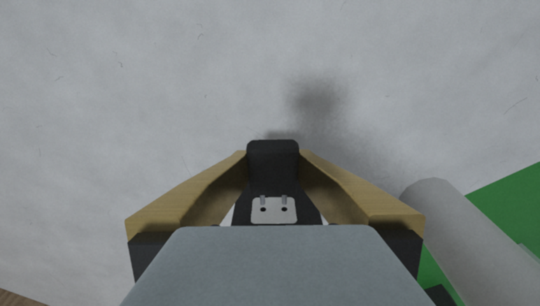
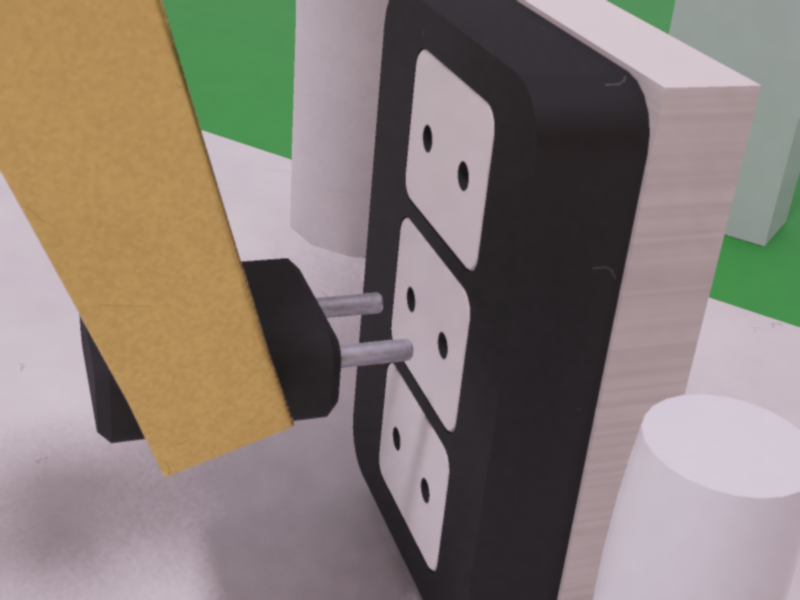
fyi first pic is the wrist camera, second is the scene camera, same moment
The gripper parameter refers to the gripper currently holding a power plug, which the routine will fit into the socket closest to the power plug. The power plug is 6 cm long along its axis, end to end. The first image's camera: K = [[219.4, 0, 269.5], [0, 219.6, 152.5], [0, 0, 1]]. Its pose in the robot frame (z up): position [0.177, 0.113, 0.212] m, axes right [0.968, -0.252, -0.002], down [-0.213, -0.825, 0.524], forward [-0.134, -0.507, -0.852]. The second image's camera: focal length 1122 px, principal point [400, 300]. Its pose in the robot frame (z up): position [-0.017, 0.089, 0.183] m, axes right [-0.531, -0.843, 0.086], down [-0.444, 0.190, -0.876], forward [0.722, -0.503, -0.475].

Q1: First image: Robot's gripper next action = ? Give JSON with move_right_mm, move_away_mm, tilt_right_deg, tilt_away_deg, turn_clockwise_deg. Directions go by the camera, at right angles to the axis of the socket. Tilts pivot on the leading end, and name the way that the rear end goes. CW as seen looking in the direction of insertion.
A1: {"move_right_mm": 0.1, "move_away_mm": -0.1, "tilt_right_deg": 0, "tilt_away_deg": 0, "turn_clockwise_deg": 0}
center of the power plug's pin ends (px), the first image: [273, 203]
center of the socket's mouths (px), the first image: [273, 209]
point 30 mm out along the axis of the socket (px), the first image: [273, 183]
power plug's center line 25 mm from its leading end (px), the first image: [273, 181]
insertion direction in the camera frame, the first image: [0.02, 0.85, 0.52]
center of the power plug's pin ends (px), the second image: [395, 325]
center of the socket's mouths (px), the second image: [426, 321]
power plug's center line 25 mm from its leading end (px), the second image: [273, 336]
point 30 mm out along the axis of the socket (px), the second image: [282, 335]
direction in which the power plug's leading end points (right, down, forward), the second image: [0.94, -0.08, 0.32]
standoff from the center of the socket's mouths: 7 mm
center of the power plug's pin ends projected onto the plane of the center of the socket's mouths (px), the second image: [426, 322]
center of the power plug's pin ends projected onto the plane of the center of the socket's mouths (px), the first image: [273, 209]

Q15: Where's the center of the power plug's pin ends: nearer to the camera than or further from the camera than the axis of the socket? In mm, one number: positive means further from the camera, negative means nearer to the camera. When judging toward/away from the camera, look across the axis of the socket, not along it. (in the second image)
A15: 0
